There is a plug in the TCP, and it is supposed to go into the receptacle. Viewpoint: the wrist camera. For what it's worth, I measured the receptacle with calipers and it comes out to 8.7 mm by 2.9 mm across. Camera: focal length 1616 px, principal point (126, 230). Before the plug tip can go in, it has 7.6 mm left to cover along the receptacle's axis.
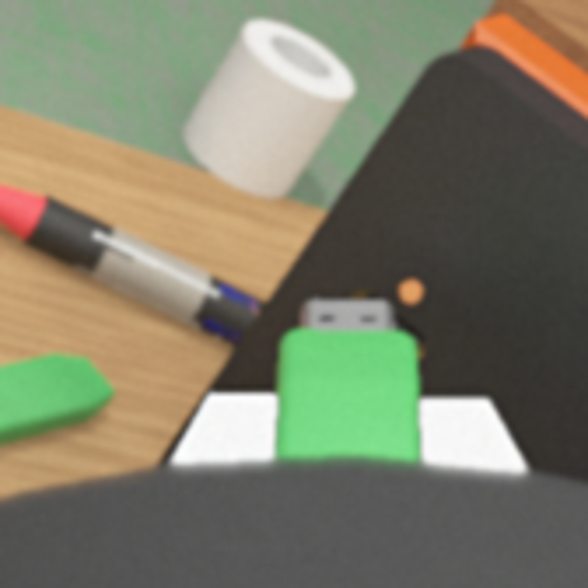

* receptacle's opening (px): (387, 324)
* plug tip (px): (347, 310)
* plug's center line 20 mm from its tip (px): (347, 444)
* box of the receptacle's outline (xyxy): [350, 290, 425, 358]
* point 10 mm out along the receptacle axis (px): (345, 352)
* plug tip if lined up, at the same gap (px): (356, 345)
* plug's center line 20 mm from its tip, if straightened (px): (248, 372)
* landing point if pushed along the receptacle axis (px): (379, 291)
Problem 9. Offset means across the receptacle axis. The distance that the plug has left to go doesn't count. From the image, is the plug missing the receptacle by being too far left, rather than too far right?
Yes
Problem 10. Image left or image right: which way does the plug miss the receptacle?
Image left
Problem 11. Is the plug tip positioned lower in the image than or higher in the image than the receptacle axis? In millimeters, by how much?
higher, 3.1 mm
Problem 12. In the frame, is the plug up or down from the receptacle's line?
It's up from the line in the frame.
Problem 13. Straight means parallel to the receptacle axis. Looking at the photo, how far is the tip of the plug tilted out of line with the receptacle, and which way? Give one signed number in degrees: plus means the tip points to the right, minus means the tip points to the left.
-22.8°
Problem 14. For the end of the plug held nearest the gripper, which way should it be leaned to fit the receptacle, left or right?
left
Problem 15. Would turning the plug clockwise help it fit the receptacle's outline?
Yes.
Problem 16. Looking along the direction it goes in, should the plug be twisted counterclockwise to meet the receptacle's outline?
No.
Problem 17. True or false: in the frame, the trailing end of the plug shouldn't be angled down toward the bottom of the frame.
True
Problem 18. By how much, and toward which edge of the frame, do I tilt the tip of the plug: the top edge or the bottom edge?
15.5° toward the bottom edge
